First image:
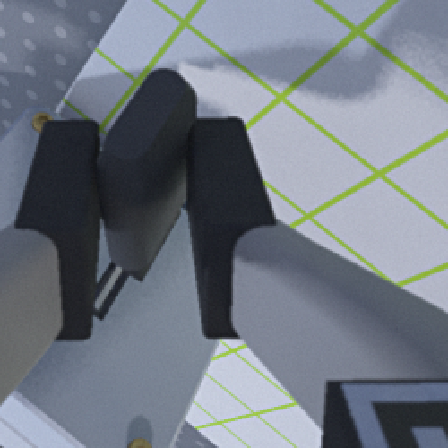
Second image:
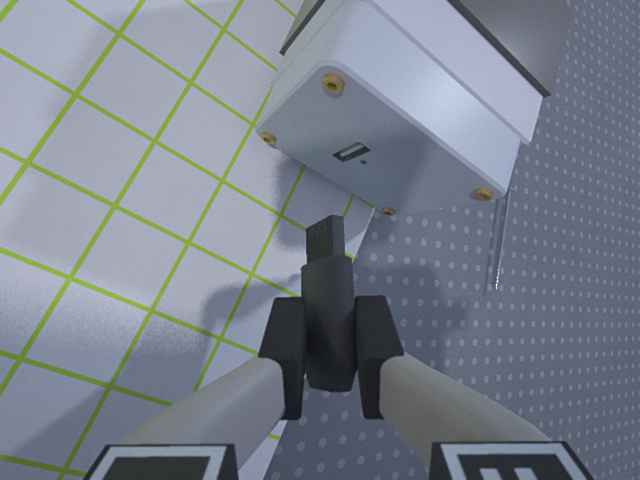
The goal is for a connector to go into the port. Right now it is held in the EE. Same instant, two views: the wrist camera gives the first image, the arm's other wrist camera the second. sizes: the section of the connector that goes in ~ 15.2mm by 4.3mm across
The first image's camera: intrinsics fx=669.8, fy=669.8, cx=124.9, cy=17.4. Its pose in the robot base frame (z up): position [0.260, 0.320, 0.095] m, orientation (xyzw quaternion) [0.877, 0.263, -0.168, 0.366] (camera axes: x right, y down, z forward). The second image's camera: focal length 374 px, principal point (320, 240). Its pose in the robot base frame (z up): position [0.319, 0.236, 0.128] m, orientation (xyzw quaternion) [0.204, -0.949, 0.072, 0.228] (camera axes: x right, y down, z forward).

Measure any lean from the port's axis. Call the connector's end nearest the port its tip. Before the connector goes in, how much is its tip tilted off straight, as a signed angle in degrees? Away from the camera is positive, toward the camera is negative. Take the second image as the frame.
+2.4°
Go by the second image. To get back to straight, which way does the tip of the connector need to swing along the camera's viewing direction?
Toward the camera
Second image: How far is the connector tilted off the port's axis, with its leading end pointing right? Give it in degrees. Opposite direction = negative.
-22.4
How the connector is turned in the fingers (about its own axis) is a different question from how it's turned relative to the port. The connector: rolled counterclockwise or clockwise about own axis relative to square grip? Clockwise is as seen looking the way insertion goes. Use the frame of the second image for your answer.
Clockwise
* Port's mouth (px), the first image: (111, 282)
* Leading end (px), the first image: (152, 241)
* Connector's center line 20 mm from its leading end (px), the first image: (150, 195)
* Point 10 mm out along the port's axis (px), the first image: (127, 267)
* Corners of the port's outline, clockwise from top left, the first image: (120, 245), (138, 260), (102, 322), (82, 306)
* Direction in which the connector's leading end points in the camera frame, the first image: [0.05, 0.64, 0.77]
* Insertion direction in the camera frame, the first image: [-0.34, 0.59, 0.73]
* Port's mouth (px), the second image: (350, 152)
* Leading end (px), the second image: (323, 222)
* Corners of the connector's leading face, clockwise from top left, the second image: (305, 228), (330, 214), (343, 216), (317, 229)
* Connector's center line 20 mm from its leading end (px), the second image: (325, 290)
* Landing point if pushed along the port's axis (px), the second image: (350, 153)
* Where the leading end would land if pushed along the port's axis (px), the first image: (111, 280)
